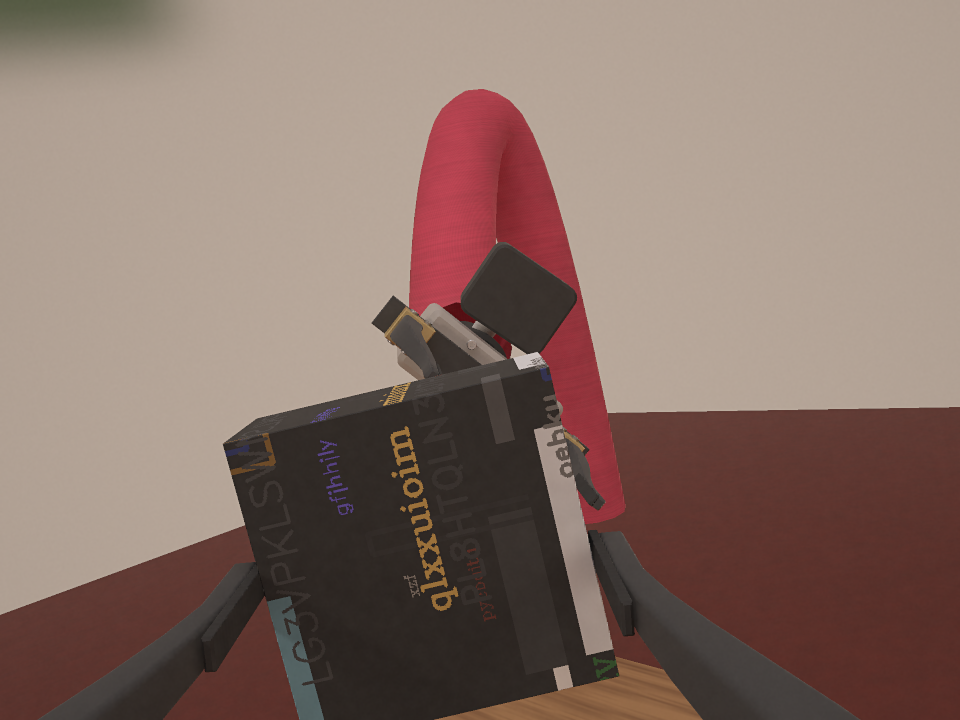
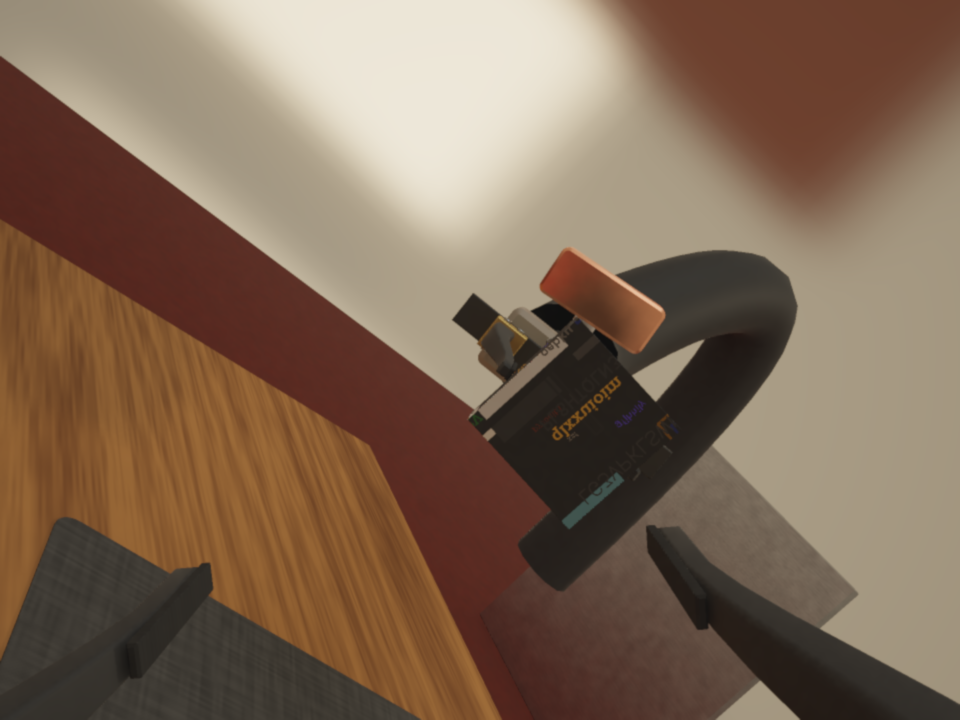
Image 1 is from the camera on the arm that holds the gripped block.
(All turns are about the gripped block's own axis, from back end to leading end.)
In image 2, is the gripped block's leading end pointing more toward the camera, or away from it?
Toward
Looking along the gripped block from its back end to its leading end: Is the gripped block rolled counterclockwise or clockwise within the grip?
Counterclockwise
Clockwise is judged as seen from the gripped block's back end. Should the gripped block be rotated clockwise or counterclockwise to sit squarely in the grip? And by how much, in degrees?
8.6 deg clockwise
